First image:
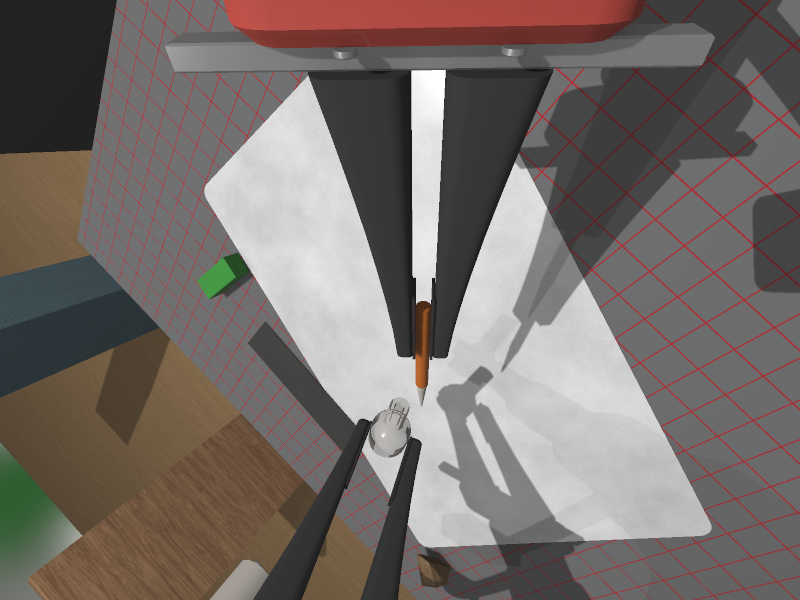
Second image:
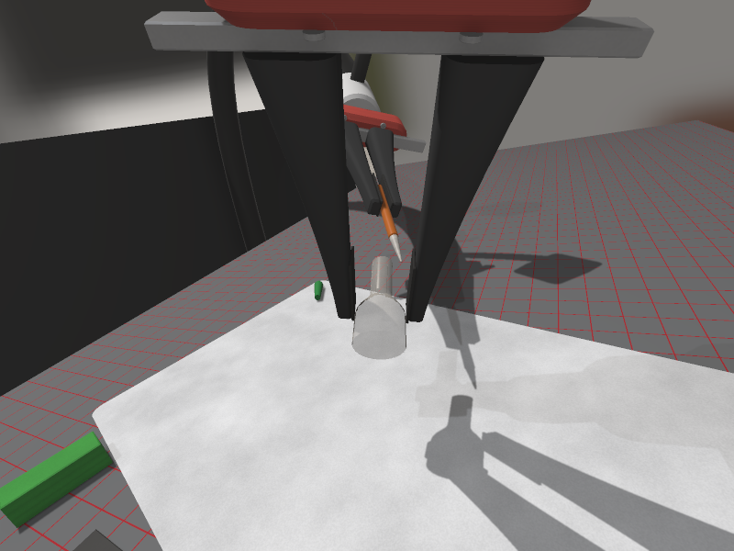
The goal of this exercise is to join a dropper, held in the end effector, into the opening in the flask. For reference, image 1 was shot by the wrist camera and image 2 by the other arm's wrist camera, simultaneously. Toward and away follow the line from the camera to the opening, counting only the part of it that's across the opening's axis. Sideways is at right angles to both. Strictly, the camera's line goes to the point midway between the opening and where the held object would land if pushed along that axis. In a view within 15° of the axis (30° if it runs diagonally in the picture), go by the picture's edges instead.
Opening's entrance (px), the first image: (399, 406)
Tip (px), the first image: (421, 405)
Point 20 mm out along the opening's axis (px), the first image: (405, 391)
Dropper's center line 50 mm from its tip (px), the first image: (422, 347)
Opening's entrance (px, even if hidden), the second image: (382, 263)
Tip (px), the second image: (401, 261)
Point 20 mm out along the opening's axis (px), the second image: (383, 237)
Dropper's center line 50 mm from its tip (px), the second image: (384, 209)
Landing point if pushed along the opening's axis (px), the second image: (401, 267)
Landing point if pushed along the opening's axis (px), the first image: (419, 408)

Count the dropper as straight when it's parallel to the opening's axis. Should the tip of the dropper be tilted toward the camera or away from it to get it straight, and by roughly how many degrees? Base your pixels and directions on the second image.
Away from the camera, 3°

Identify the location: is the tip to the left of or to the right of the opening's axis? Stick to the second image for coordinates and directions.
Right

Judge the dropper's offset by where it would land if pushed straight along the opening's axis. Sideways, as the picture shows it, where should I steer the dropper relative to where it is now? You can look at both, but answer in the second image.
Further left

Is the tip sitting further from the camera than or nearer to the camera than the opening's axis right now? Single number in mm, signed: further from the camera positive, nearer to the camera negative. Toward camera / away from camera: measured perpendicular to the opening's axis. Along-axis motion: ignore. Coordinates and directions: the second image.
3.3

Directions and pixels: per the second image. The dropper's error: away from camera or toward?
Away from the camera.

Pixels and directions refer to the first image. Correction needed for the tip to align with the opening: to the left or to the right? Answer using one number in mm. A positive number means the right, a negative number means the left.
-9.9

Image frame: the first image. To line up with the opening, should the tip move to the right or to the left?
Left

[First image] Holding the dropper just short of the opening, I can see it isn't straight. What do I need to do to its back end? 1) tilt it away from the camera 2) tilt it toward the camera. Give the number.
2
